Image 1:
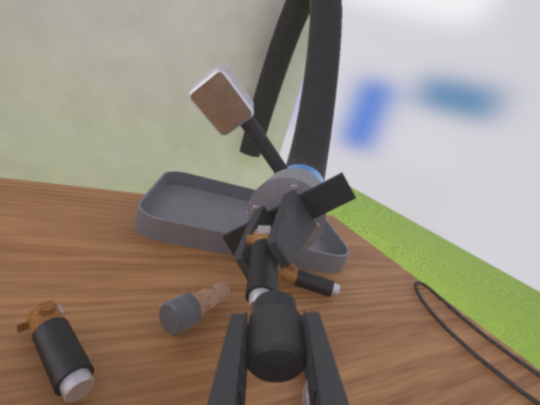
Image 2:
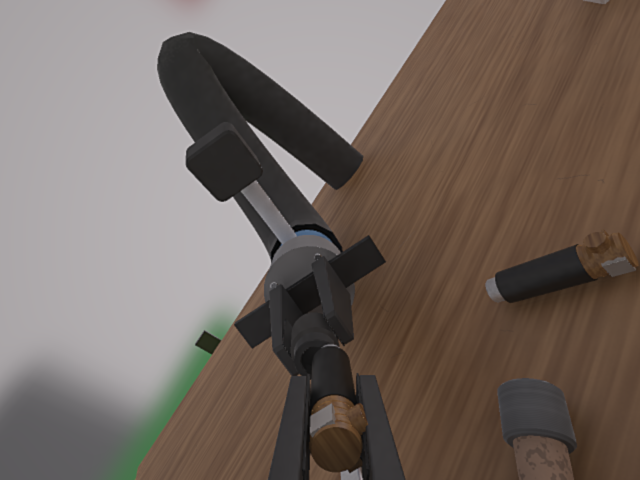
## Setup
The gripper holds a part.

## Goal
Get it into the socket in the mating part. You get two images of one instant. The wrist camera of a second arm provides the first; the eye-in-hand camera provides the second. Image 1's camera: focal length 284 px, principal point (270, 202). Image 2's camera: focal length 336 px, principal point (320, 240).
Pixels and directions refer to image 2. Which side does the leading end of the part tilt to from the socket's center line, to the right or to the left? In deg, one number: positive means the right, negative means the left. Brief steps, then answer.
Leading end at (330, 356)
50 mm back along its center line: (336, 447)
If it were straight, that would be at (346, 455)
The difference has a component of 10.0 px to the left
At about 3.9 px/mm, that's 10.0 / 3.9 = 2.6 mm
Its rear end leans asin(2.6 / 50) = 3° that way, so its leading end points to the right
Final answer: +3
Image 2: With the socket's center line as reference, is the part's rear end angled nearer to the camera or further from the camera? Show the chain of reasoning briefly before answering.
Leading end at (330, 356)
50 mm back along its center line: (336, 447)
If it were straight, that would be at (346, 455)
The difference has a component of 8.5 px nearer to the camera
At about 3.42 px/mm, that's 8.5 / 3.42 = 2.5 mm
Its rear end leans asin(2.5 / 50) = 3° that way, so its leading end points further from the camera
Final answer: nearer
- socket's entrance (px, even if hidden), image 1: (274, 305)
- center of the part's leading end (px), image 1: (261, 307)
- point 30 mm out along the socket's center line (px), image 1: (273, 259)
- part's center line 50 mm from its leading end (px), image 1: (264, 235)
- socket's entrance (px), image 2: (316, 360)
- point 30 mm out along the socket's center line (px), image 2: (319, 409)
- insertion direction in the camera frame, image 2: [-0.05, -0.16, 0.98]
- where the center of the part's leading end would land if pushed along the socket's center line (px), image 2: (330, 356)
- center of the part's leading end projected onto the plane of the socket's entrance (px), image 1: (261, 308)
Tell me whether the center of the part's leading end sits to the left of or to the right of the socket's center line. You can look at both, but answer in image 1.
left
